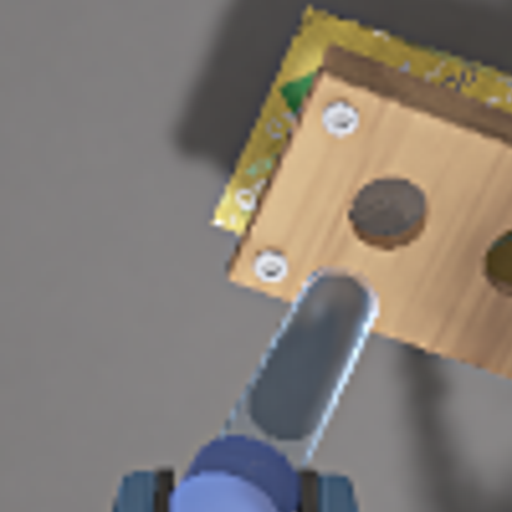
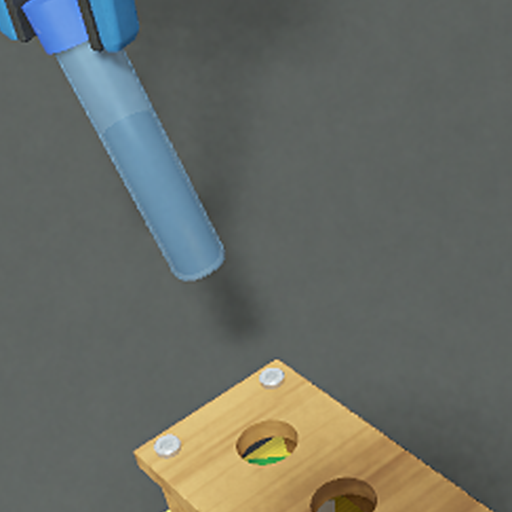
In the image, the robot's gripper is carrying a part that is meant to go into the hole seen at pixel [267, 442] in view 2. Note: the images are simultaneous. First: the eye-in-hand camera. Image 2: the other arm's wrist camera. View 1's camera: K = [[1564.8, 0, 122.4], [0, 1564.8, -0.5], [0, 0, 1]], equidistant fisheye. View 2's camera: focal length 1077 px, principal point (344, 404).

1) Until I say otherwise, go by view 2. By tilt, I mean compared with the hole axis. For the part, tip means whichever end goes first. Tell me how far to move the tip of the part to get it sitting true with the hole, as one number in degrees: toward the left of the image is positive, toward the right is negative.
12°
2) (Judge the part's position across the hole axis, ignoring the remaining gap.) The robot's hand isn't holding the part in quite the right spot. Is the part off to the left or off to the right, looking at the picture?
It's off to the left.
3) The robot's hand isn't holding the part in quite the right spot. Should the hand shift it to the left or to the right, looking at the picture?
It should shift it to the right.
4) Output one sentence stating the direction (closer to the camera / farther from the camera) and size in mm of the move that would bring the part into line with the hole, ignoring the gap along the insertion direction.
Move it 10.9 mm closer to the camera.
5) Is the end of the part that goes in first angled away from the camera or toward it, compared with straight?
toward
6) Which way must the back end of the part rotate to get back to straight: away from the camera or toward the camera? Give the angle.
Toward the camera, 11°
